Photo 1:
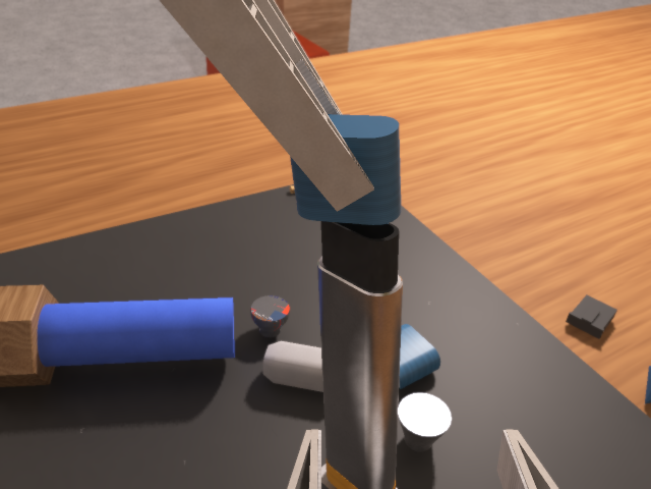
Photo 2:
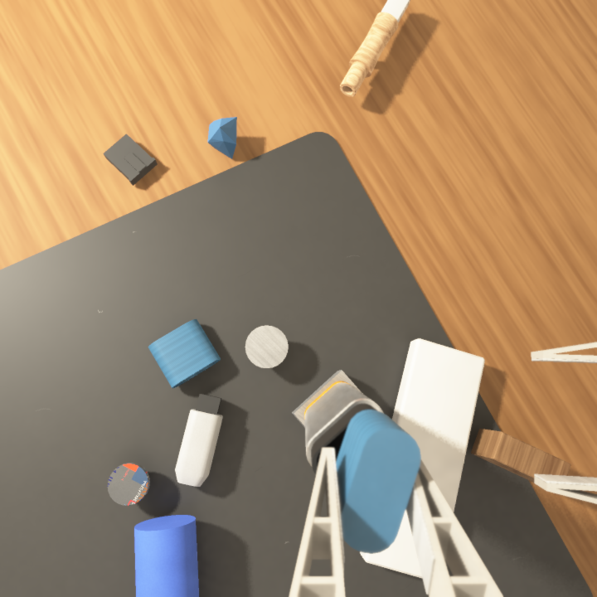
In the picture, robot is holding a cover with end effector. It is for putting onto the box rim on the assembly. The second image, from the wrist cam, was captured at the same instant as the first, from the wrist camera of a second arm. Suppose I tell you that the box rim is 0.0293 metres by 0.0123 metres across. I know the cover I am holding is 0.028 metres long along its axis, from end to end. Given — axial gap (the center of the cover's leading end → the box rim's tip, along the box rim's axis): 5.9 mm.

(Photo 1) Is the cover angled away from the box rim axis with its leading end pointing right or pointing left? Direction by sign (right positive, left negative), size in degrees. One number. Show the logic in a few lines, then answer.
Leading end at [348, 210]
20 mm back along its center line: [343, 151]
If it were straight, that would be at [347, 149]
The difference has a component of 4.0 px left
At about 3.42 px/mm, that's 4.0 / 3.42 = 1.2 mm
Its tail end leans asin(1.2 / 20) = 3° that way, so its leading end points right
So: +3
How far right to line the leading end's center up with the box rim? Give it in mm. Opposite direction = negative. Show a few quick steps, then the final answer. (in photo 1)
Leading end at [348, 210], box rim at [358, 221]
Gap along the axis ≈ 5.9 mm
Pushed straight on, it lands at [349, 226]
Its miss has a component of 9.7 px left
Scale that way ≈ 3.16 px/mm
Offset = 9.7 / 3.16 = 3.1 mm
So: +3.1
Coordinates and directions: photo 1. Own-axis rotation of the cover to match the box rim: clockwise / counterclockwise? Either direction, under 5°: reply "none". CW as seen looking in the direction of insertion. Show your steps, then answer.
Across its leading end, its midline runs from [299, 206] to [400, 213]
Matched to the box rim, that would run from [313, 194] to [388, 227]
So it's rolled about 30° counterclockwise
So: clockwise
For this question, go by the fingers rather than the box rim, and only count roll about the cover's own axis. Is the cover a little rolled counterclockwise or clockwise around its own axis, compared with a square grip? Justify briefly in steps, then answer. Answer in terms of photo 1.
Across its leading end, its midline runs from [299, 206] to [400, 213]
Square in the fingers, that would run from [296, 215] to [401, 204]
So it's rolled about 19° clockwise
So: clockwise
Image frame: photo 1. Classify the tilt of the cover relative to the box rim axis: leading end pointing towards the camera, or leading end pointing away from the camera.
away
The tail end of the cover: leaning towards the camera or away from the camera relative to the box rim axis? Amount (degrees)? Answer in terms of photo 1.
3° towards
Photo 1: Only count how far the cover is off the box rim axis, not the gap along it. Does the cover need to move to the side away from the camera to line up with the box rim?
Yes
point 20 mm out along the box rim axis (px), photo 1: [358, 163]
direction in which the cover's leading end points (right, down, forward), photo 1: [0.09, 0.83, 0.55]
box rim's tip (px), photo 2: [350, 446]
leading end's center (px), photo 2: [362, 460]
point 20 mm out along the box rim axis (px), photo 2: [357, 459]
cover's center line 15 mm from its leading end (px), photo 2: [371, 475]
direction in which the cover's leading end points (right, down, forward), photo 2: [-0.04, 0.04, 1.00]
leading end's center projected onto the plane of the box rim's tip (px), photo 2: [360, 456]
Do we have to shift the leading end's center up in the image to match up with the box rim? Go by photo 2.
yes
